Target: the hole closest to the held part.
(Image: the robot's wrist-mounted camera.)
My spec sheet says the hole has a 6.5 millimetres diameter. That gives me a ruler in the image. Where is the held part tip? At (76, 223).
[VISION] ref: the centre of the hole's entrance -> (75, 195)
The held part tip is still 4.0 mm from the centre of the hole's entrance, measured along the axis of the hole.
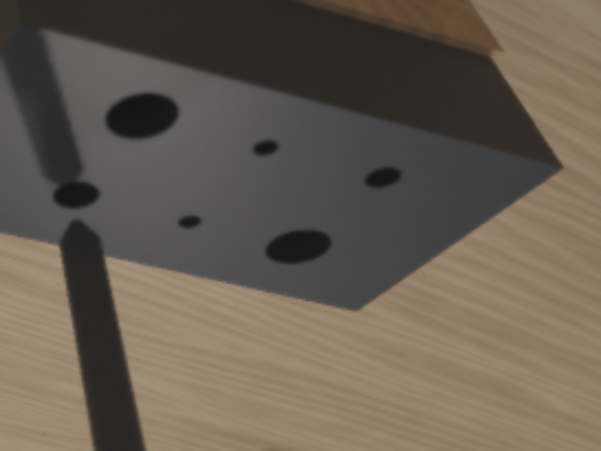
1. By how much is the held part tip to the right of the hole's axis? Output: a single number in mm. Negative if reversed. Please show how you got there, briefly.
Tip at (76, 223), hole at (75, 195)
Gap along the axis ≈ 4.0 mm
Pushed straight in, it lands at (72, 199)
Its miss has a component of 4.1 px to the left
Scale that way ≈ 7.35 px/mm
Offset = 4.1 / 7.35 = 0.6 mm
Answer: -0.6
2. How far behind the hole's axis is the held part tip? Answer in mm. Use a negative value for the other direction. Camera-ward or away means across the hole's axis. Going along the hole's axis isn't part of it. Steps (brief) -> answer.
Tip at (76, 223), hole at (75, 195)
Gap along the axis ≈ 4.0 mm
Pushed straight in, it lands at (72, 199)
Its miss has a component of 3.4 px away from the viewer
Scale that way ≈ 4.22 px/mm
Offset = 3.4 / 4.22 = 0.8 mm
Answer: 0.8
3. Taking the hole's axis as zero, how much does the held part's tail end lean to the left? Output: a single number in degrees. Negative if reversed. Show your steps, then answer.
Tip at (76, 223)
20 mm back along its center line: (101, 355)
If it were straight, that would be at (98, 363)
The difference has a component of 4.1 px to the right
At about 8.57 px/mm, that's 4.1 / 8.57 = 0.5 mm
Its tail end leans asin(0.5 / 20) = 1° that way, so its tip points to the left
Answer: -1
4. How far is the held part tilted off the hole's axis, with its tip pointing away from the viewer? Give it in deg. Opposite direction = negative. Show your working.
Tip at (76, 223)
20 mm back along its center line: (101, 355)
If it were straight, that would be at (98, 363)
The difference has a component of 7.1 px toward the viewer
At about 3.9 px/mm, that's 7.1 / 3.9 = 1.8 mm
Its tail end leans asin(1.8 / 20) = 5° that way, so its tip points away from the viewer
Answer: 5
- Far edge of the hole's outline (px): (78, 208)
